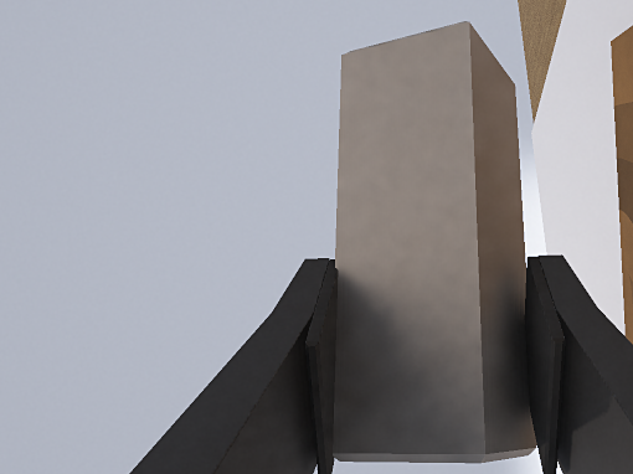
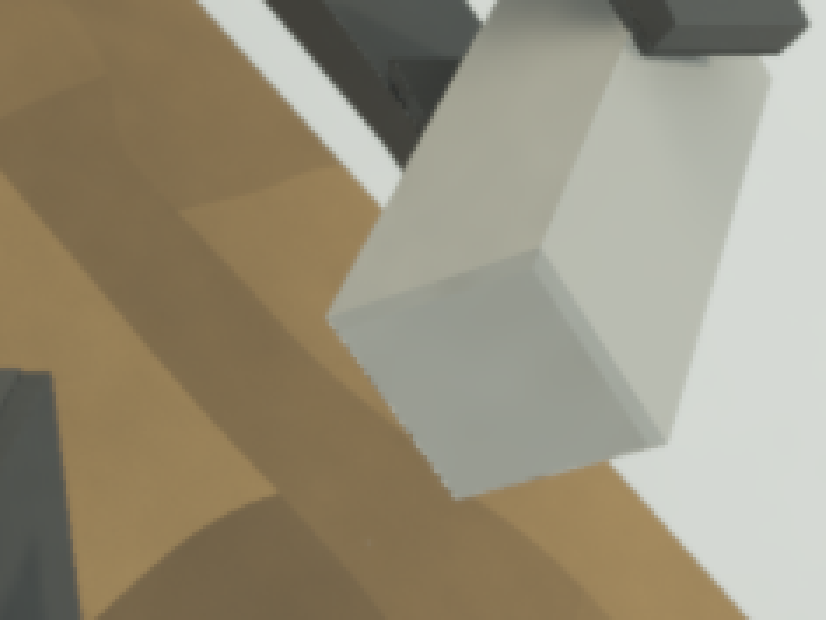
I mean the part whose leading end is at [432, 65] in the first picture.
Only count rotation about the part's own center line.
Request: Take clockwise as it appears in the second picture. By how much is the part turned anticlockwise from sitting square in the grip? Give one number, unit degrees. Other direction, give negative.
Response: -24.0

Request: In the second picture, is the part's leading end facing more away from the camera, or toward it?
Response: toward
